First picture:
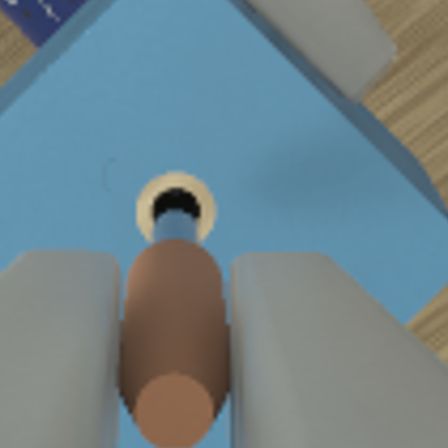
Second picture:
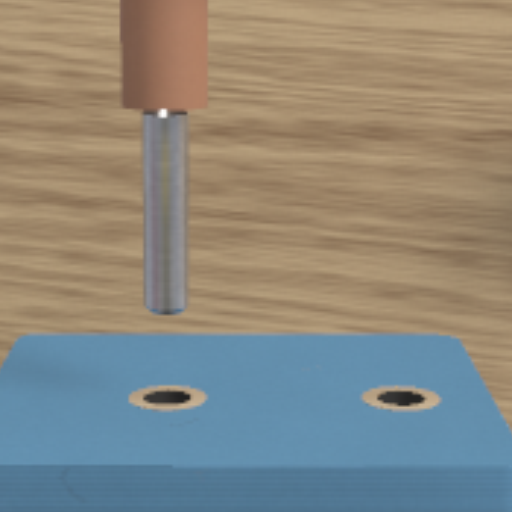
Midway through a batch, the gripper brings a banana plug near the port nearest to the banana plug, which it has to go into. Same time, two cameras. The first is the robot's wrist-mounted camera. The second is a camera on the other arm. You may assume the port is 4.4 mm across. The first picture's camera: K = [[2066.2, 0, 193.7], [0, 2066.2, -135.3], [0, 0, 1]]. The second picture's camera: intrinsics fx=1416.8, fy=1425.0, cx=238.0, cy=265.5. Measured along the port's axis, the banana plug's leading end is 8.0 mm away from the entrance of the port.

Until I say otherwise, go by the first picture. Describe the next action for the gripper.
It's lined up and straight, so guide it straight in.
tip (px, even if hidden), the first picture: (175, 232)
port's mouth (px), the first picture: (175, 211)
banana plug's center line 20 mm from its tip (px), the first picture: (175, 293)
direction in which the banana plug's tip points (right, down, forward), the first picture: [-0.01, -0.05, 1.00]
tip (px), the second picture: (166, 311)
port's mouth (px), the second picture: (167, 397)
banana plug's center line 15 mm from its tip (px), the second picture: (165, 141)
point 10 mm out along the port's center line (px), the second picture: (166, 288)
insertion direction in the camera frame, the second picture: [0.00, 0.98, 0.22]
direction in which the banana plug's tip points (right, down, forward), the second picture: [0.00, 0.98, 0.22]
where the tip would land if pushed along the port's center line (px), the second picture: (167, 397)
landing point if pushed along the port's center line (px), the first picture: (175, 211)
